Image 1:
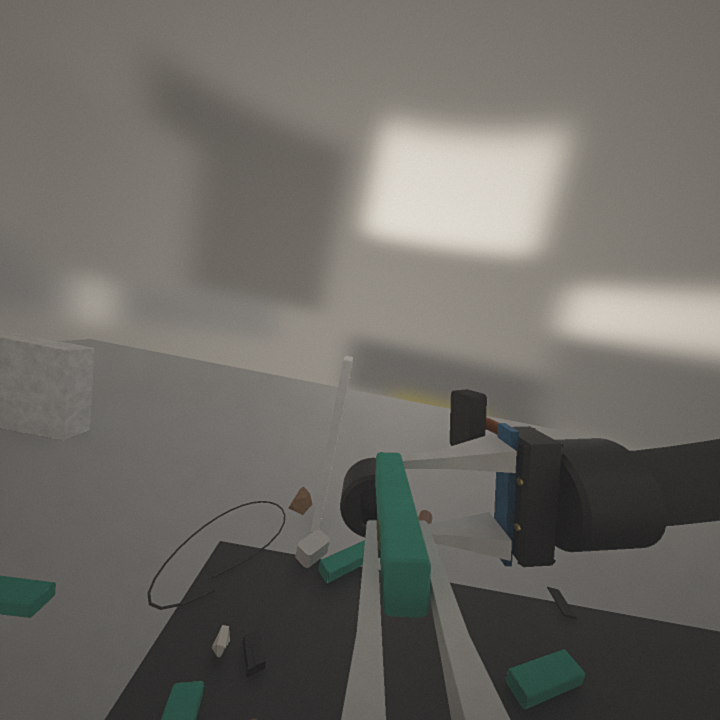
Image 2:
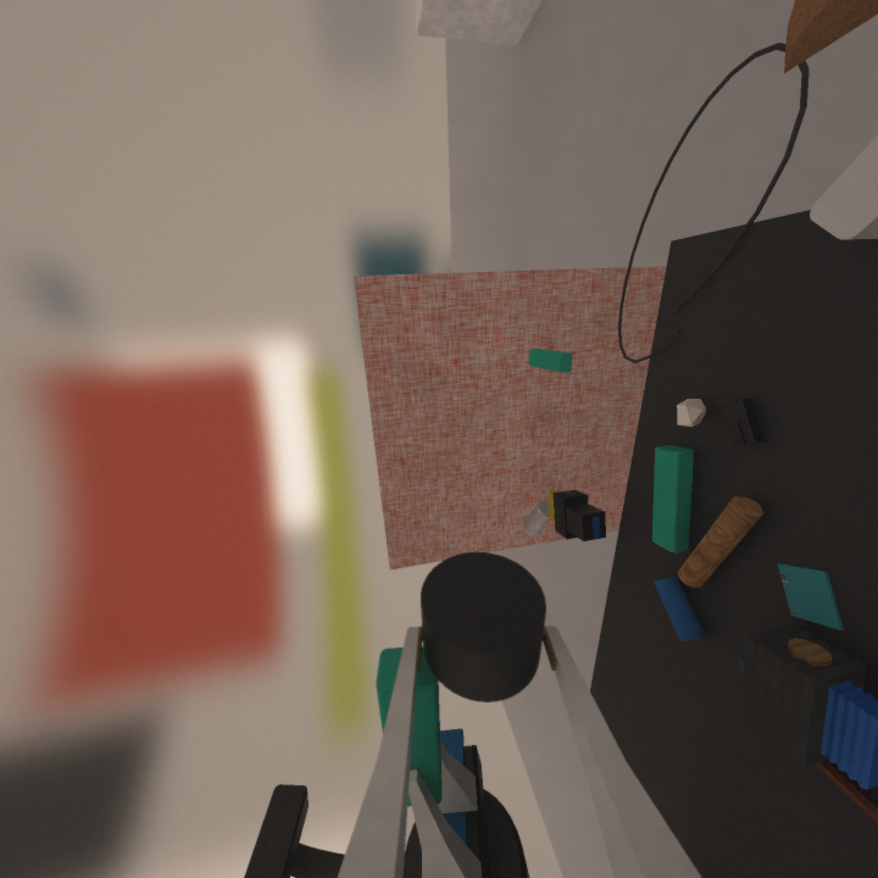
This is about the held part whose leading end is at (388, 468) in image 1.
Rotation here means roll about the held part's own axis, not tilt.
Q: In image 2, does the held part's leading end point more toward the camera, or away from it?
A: toward
